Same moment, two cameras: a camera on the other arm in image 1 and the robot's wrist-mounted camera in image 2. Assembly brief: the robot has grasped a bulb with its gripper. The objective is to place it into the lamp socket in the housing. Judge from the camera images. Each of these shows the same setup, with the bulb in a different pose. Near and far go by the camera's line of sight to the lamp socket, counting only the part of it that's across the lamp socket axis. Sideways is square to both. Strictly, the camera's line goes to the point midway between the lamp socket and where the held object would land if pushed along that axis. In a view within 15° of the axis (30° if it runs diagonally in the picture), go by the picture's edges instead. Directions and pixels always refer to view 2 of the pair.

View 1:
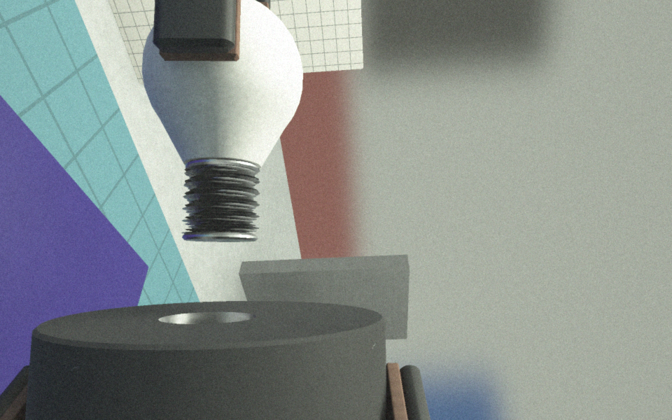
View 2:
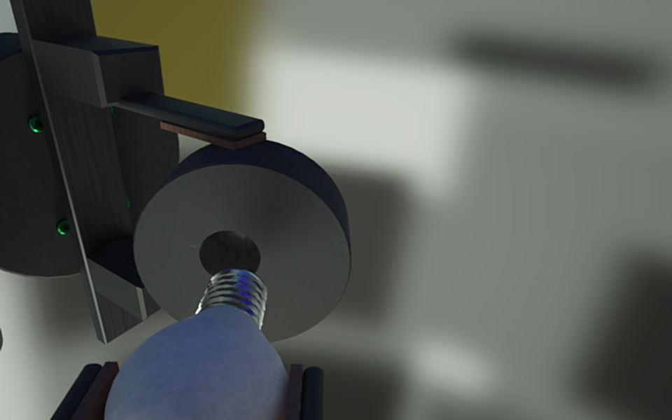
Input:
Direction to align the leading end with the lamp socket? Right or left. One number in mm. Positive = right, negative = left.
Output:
-3.8

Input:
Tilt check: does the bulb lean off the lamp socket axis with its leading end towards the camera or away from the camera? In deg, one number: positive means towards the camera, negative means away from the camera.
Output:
0

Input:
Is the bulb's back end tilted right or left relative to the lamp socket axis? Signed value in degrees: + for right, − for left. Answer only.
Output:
0
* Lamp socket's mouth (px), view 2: (230, 257)

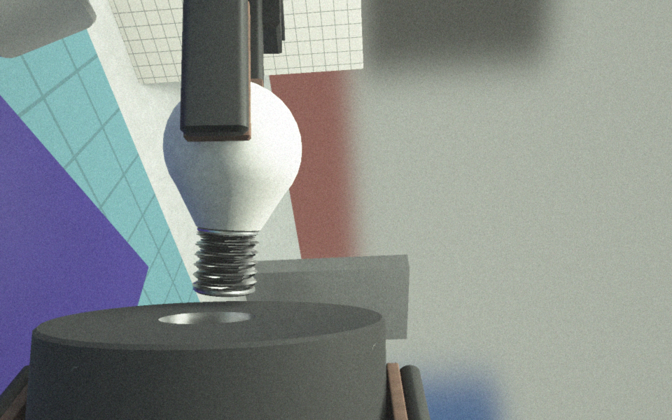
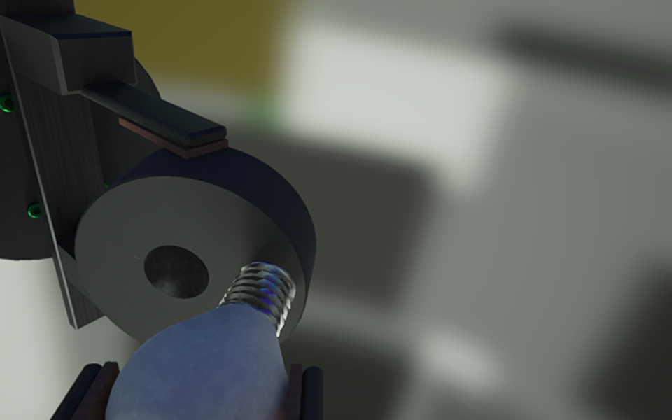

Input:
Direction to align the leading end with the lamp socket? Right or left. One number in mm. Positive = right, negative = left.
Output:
-17.0

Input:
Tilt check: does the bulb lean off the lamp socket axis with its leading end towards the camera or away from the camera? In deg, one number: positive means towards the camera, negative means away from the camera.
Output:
7

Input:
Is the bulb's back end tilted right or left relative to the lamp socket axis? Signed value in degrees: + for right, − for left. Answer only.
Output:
-6
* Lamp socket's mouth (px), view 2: (176, 273)
